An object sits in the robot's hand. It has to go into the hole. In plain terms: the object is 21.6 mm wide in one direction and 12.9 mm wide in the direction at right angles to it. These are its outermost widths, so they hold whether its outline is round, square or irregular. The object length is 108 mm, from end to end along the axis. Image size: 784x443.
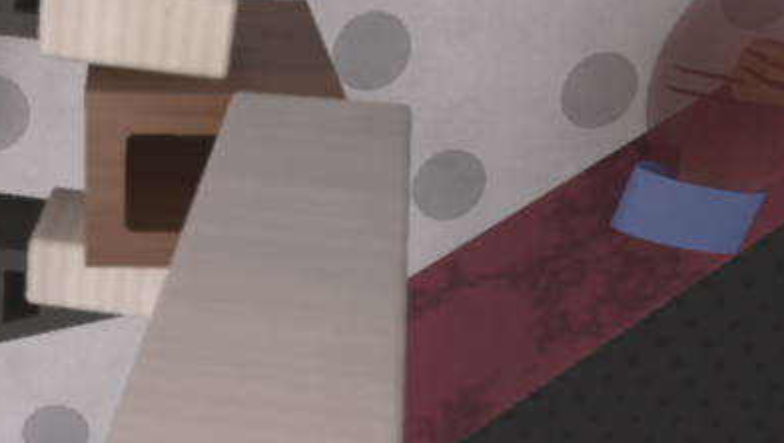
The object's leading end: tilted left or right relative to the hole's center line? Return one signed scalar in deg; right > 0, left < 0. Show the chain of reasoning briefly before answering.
Leading end at (317,146)
50 mm back along its center line: (279,344)
If it were straight, that would be at (378,339)
The difference has a component of 98.2 px left
At about 11.13 px/mm, that's 98.2 / 11.13 = 8.8 mm
Its rear end leans asin(8.8 / 50) = 10° that way, so its leading end points right
Final answer: 10

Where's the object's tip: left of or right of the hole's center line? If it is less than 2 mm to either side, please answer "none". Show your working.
Leading end at (317,146), hole at (210,185)
Gap along the axis ≈ 2.0 mm
Pushed straight in, it lands at (315,140)
Its miss has a component of 111.9 px right
Scale that way ≈ 8.03 px/mm
Offset = 111.9 / 8.03 = 13.9 mm
Final answer: right

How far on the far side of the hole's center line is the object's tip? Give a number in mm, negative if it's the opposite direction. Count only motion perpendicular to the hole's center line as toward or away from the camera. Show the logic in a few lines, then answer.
Leading end at (317,146), hole at (210,185)
Gap along the axis ≈ 2.0 mm
Pushed straight in, it lands at (315,140)
Its miss has a component of 18.5 px toward the camera
Scale that way ≈ 7.54 px/mm
Offset = 18.5 / 7.54 = 2.5 mm
Final answer: -2.5
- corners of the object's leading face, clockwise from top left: (241,97), (402,109), (390,193), (236,180)
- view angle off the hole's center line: 22°
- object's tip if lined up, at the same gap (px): (210,191)
